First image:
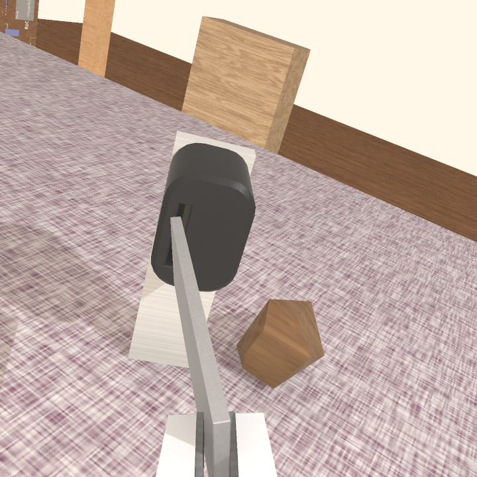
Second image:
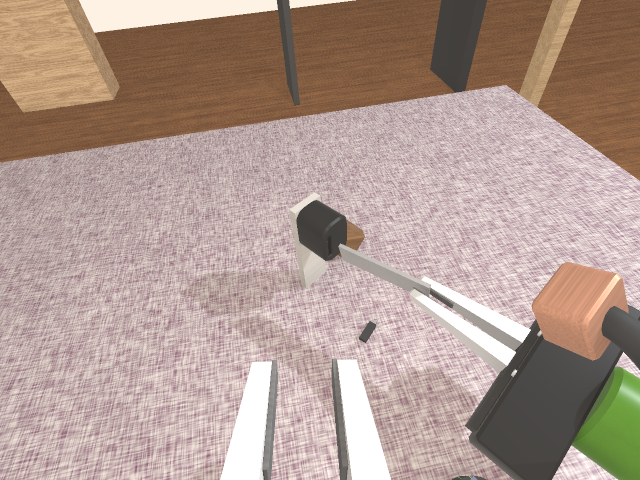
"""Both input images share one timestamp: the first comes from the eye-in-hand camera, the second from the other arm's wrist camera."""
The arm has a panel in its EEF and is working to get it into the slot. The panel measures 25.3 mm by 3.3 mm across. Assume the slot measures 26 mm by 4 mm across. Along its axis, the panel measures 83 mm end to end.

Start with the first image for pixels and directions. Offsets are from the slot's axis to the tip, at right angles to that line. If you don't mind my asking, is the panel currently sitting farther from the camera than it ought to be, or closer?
closer
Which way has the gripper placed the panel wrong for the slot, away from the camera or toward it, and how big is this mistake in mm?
Toward the camera, 3 mm.
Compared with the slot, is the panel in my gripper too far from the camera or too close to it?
It's too close to the camera.
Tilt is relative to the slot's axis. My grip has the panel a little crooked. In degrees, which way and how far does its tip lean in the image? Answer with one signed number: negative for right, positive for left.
9°
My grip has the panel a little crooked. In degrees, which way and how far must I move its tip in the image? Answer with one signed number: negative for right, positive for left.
-9°
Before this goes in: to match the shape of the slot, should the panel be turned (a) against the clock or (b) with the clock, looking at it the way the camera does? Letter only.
b
